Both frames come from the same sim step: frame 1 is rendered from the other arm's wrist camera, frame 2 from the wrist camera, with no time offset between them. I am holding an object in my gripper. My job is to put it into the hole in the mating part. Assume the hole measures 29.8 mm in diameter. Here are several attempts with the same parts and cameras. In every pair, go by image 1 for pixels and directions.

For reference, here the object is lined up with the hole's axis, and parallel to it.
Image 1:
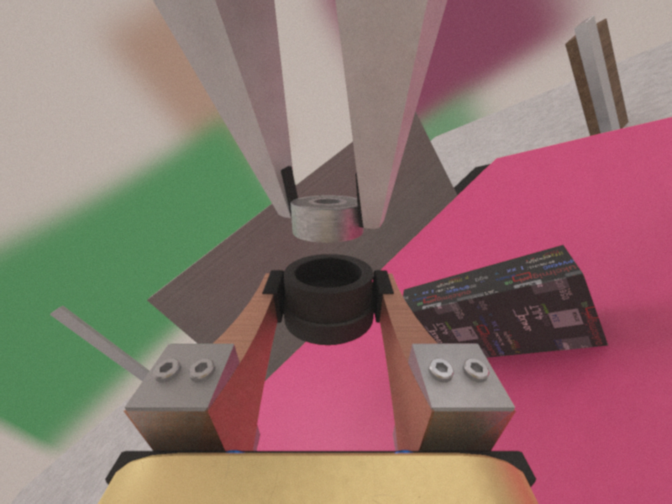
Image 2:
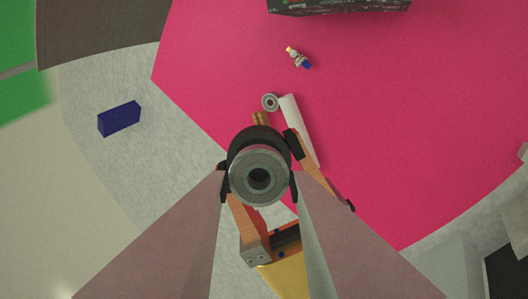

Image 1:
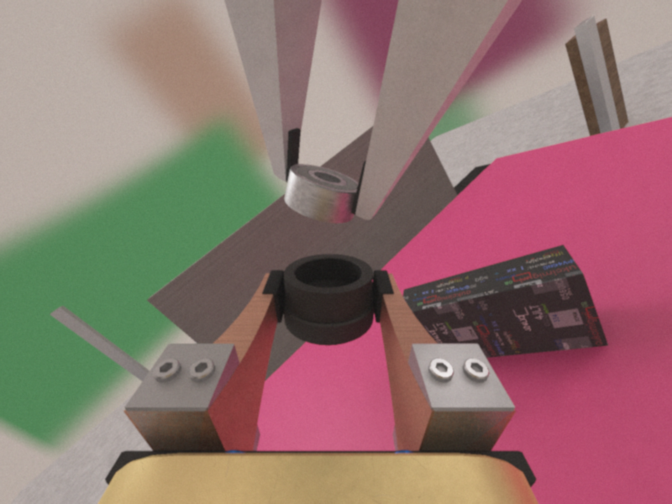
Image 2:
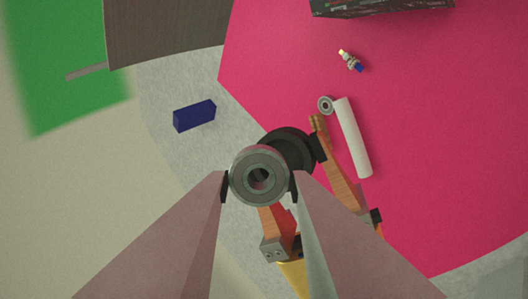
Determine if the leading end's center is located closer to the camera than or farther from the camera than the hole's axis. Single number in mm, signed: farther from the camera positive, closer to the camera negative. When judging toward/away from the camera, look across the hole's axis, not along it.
3.3

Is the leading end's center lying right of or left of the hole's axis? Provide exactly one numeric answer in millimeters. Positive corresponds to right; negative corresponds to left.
-3.4
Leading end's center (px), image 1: [319, 206]
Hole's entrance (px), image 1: [328, 270]
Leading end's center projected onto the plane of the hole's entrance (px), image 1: [321, 267]
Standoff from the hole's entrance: 28.3 mm

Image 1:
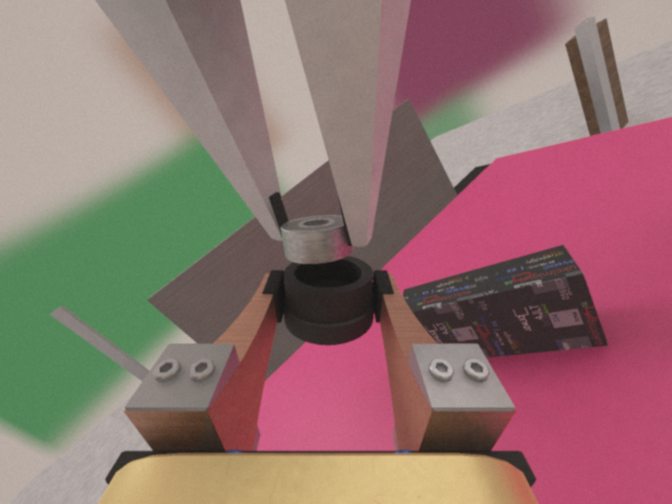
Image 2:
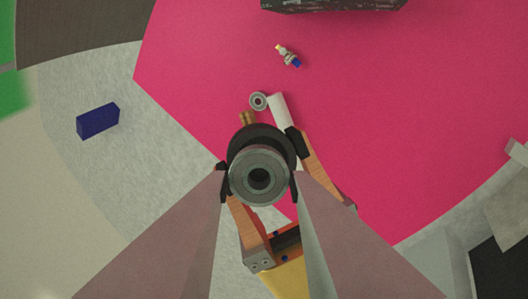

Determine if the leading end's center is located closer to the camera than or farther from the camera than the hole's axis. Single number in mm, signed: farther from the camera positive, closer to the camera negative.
-0.4

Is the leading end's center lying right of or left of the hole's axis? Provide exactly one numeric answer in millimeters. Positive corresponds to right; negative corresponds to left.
-3.8
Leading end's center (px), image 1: [319, 250]
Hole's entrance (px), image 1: [328, 270]
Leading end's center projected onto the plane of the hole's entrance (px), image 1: [320, 271]
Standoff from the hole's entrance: 9.8 mm

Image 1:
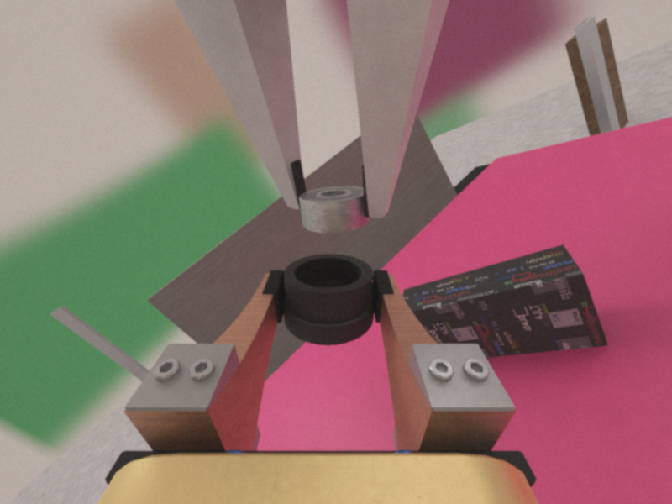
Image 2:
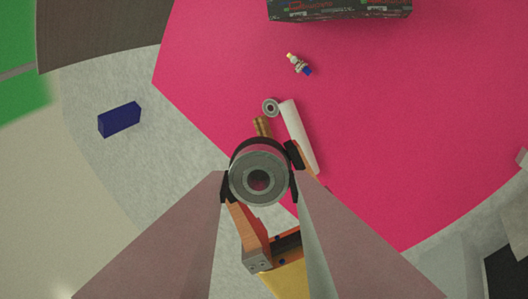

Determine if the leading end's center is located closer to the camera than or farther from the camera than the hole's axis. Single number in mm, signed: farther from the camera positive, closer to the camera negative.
7.8

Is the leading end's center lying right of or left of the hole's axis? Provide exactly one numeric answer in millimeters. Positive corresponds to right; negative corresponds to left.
3.4
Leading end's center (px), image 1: [336, 221]
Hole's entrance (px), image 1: [328, 270]
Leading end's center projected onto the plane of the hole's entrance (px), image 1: [336, 263]
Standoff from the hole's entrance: 20.6 mm

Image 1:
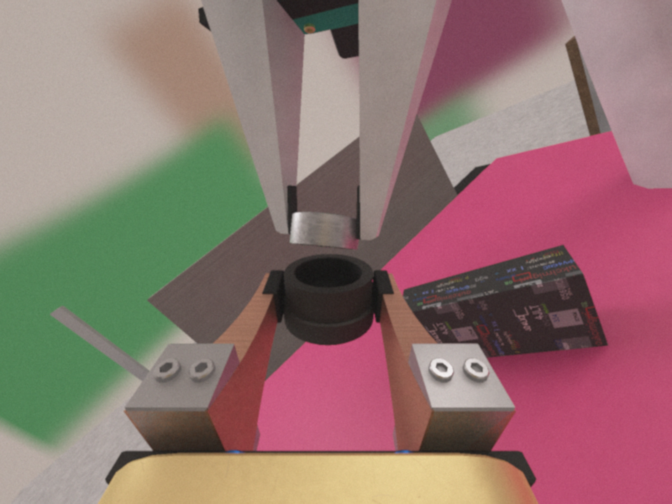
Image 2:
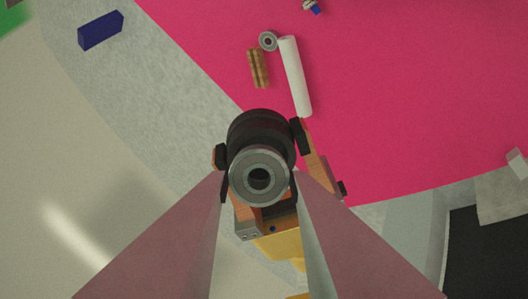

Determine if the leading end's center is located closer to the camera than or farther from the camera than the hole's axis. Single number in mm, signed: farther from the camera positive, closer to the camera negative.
1.0

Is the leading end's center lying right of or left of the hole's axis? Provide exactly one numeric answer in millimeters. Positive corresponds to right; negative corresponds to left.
-1.9
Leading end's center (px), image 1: [323, 246]
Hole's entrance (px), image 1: [328, 270]
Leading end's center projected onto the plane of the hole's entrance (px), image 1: [324, 269]
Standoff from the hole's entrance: 11.1 mm
